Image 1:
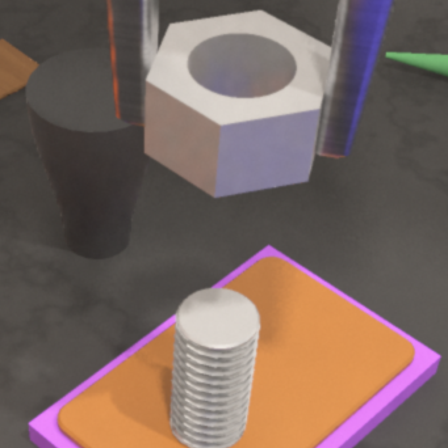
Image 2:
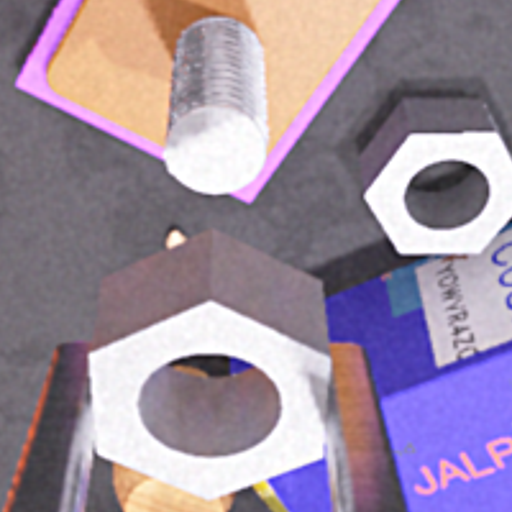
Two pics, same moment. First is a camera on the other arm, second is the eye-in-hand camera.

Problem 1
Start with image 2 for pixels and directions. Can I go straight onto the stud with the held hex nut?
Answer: Yes. It's lined up and straight, so guide it straight on.

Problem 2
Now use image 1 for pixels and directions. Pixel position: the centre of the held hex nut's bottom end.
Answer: (234, 138)

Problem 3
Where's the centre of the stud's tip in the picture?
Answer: (218, 316)

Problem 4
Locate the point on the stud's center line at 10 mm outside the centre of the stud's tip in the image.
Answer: (221, 285)

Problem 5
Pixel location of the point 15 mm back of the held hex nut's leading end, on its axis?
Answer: (241, 73)

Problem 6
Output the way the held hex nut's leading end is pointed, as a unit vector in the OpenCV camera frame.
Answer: [0.00, 0.62, 0.78]

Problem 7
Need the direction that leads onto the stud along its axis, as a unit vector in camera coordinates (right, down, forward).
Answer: [0.00, 0.62, 0.78]

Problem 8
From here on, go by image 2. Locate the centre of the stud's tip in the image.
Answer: (215, 151)

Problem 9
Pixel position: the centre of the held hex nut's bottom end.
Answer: (211, 327)

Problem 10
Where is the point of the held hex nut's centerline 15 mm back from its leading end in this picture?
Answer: (209, 397)

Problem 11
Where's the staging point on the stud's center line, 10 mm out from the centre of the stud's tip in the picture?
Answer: (215, 180)

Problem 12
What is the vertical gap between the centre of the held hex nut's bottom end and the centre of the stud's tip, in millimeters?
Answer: 50.9 mm

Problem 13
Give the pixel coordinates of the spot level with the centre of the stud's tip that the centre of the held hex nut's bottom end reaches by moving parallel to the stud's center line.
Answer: (215, 151)

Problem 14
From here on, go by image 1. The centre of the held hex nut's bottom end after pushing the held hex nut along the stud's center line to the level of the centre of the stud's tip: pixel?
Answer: (218, 315)

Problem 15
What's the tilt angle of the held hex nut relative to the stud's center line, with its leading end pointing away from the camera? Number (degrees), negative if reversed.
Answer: 0
